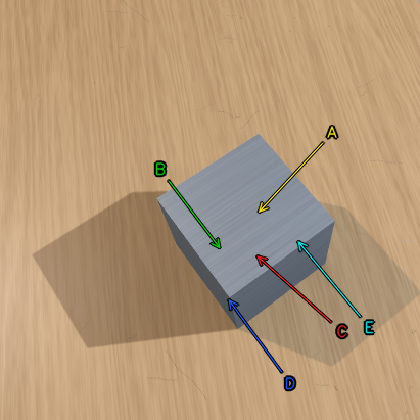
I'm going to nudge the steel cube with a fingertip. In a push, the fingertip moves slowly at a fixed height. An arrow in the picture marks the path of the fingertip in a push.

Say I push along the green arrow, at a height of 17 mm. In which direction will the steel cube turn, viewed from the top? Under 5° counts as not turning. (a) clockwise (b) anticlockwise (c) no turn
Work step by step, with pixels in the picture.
The push goes from [168, 180] to [219, 247].
In the picture, it goes mostly down.
The center of mass is at [248, 233]. Projected to the push's height, it's at [248, 240].
The push's line passes left of the center of mass.
Pushing down, left of the center of mass, turns it counterclockwise.
Answer: b
